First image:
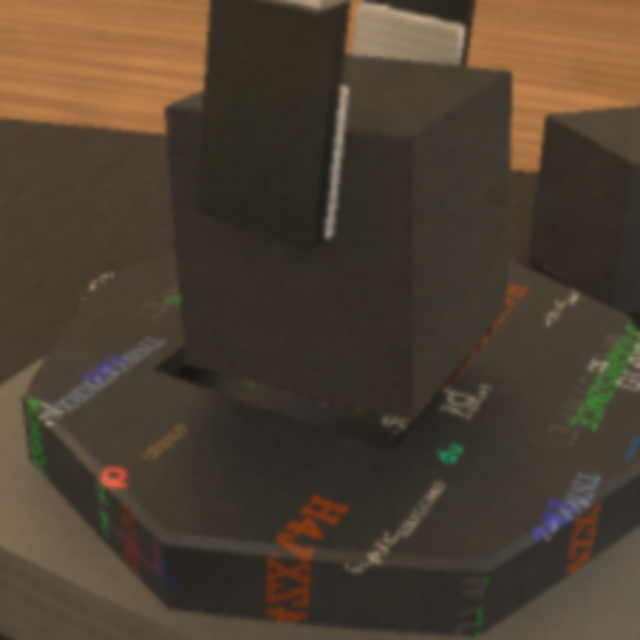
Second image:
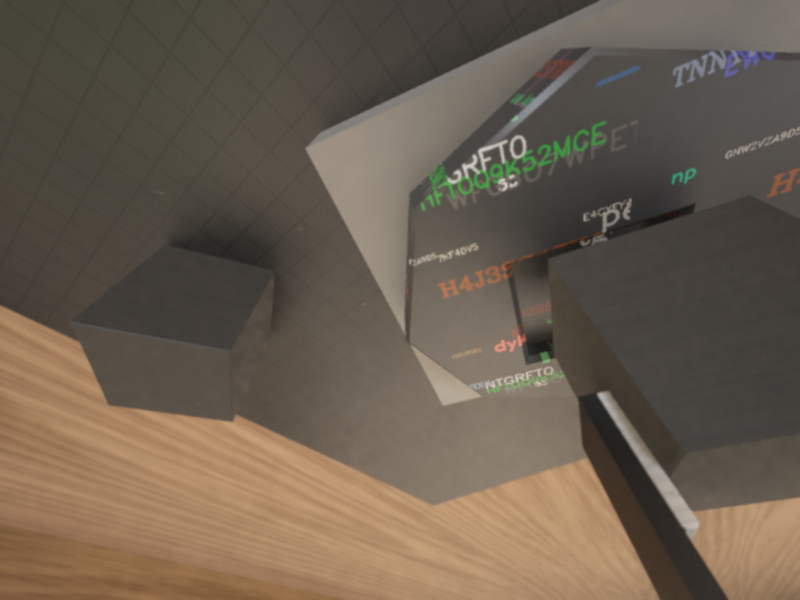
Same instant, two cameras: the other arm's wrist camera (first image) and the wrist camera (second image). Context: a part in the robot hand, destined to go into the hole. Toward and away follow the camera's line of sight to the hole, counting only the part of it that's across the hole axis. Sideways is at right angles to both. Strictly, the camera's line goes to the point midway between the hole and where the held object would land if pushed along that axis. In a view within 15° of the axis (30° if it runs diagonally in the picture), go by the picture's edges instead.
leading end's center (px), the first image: (352, 339)
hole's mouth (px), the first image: (331, 348)
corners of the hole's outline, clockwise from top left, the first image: (167, 367), (287, 276), (481, 329), (386, 441)
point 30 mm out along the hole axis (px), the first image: (337, 195)
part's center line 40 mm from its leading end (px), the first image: (347, 114)
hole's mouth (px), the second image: (594, 300)
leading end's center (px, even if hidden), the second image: (629, 291)
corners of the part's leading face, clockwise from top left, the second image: (549, 258), (744, 197), (695, 317), (554, 352)
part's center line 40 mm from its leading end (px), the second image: (770, 444)
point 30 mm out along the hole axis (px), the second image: (663, 382)
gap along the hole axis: 0.68 cm
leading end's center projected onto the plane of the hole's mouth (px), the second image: (615, 276)
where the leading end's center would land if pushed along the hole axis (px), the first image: (350, 373)
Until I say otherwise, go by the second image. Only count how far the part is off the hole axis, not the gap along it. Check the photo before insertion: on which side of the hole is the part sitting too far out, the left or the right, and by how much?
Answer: The right, 8.2 mm
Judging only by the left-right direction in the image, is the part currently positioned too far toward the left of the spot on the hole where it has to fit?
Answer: No
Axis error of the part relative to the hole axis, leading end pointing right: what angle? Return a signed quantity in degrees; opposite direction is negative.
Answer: 2
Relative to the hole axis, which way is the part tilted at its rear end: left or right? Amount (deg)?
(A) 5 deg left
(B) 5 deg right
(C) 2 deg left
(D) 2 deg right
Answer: C
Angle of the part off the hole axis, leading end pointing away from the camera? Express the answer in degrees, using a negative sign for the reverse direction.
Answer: -4
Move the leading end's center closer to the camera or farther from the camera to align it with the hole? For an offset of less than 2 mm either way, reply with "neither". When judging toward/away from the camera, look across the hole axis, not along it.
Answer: farther
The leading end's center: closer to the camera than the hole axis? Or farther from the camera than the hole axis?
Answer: closer
